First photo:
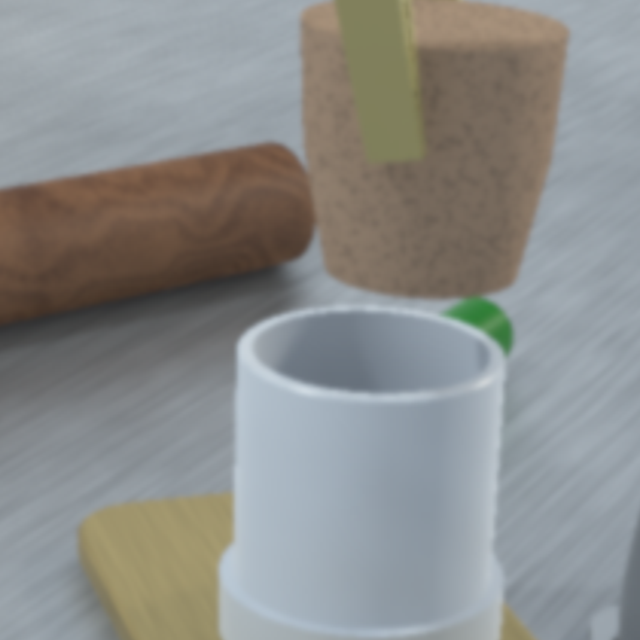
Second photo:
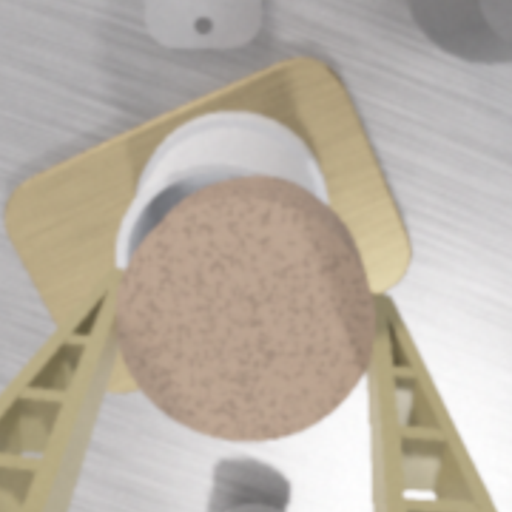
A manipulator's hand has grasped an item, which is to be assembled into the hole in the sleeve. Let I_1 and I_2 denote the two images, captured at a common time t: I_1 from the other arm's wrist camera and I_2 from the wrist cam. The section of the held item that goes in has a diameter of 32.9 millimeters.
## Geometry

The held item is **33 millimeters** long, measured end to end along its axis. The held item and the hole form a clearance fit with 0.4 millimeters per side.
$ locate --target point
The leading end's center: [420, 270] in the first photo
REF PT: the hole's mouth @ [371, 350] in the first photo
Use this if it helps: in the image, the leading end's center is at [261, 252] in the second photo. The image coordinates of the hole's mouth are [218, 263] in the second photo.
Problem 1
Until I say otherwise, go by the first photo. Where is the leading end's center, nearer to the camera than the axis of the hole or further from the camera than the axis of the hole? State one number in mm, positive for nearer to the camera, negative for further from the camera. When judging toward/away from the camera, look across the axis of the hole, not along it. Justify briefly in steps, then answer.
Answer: The first photo: leading end at [420, 270], hole at [371, 350]
The second photo: leading end at [261, 252], hole at [218, 263]
Let g be the gap along the axis, d the offset away from the first photo's camera, and s the offset to the right in the first photo
s ≈ 6.2 mm
In the first photo it looks 11.0 mm out along the axis: 0.94 g + 0.35 d = 11.0
In the second photo it looks 6.5 mm across the axis (right is positive): -0.95 d - 0.32 s = 6.5
Solving: g = 15.0 mm, d = -8.9 mm
So: 8.9

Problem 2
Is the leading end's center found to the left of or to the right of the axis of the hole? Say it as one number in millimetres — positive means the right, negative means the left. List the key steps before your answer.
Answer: Leading end at [420, 270], hole at [371, 350]
Gap along the axis ≈ 15.1 mm
Pushed straight in, it lands at [415, 375]
Its miss has a component of 44.6 px to the right
Scale that way ≈ 7.22 px/mm
Offset = 44.6 / 7.22 = 6.2 mm
So: 6.2

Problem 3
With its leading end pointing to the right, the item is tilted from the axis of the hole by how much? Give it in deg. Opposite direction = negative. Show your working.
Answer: Leading end at [420, 270]
30 mm back along its center line: [433, 47]
If it were straight, that would be at [432, 49]
The difference has a component of 1.4 px to the right
At about 7.74 px/mm, that's 1.4 / 7.74 = 0.2 mm
Its back end leans asin(0.2 / 30) = 0° that way
So: 0
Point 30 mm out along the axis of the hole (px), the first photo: [381, 142]
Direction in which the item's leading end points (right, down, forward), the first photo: [-0.06, 0.93, 0.37]
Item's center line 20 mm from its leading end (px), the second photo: [252, 292]
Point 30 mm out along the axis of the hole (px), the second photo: [201, 323]
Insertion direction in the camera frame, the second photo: [0.10, -0.38, 0.92]
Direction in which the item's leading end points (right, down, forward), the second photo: [0.13, -0.37, 0.92]
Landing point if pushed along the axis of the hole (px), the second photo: [265, 227]
